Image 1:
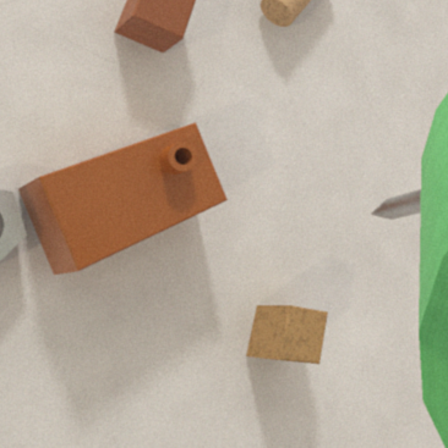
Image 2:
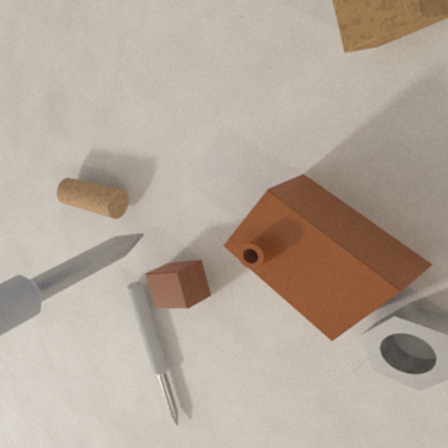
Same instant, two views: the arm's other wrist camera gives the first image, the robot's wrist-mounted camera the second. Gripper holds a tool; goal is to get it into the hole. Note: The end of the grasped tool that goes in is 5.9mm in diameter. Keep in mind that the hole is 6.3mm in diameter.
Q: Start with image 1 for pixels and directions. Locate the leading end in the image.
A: [372, 213]
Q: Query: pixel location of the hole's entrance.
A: [183, 156]
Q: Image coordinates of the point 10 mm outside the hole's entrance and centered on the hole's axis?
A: [195, 151]
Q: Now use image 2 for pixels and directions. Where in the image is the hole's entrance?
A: [250, 256]
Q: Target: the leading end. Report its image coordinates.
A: [142, 234]
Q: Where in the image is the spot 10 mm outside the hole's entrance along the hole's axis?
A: [236, 263]
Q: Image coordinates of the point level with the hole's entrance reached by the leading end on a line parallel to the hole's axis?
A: [291, 173]
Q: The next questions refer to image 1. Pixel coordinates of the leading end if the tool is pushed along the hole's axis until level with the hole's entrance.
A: [239, 236]
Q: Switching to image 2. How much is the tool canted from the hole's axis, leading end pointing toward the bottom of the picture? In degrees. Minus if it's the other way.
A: -4
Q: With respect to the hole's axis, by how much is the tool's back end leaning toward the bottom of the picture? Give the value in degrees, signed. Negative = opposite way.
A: 4
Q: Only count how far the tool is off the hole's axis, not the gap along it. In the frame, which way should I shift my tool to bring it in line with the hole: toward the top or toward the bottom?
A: bottom
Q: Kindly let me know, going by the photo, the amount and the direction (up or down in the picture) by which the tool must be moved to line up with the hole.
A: Down, 21.0 mm
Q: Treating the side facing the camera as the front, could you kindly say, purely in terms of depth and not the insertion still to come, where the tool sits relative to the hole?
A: In front of it
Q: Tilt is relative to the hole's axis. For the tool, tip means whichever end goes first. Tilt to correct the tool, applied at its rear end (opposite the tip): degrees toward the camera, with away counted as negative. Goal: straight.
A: 2°
